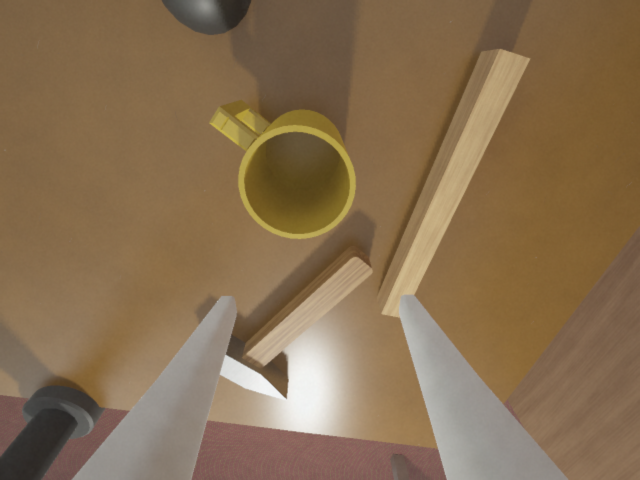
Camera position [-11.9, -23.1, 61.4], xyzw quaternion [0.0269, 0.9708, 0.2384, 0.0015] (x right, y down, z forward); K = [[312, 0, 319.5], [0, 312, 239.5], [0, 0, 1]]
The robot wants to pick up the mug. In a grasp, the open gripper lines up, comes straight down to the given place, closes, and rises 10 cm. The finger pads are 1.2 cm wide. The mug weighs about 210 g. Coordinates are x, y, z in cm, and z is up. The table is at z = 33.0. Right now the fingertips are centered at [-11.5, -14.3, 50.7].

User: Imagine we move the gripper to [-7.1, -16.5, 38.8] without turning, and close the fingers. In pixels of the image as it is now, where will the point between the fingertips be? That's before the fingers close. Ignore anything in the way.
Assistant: [255, 180]

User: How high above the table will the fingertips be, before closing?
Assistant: 5.8 cm

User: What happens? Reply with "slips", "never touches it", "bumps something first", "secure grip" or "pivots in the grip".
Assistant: secure grip
